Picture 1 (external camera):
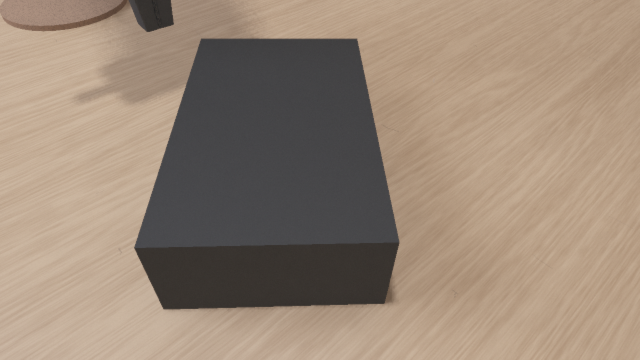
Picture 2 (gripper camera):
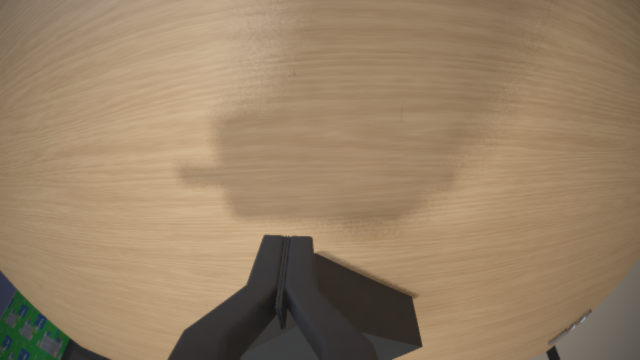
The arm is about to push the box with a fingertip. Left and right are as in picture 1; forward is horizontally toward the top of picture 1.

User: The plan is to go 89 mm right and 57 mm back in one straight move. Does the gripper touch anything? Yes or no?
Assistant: Yes
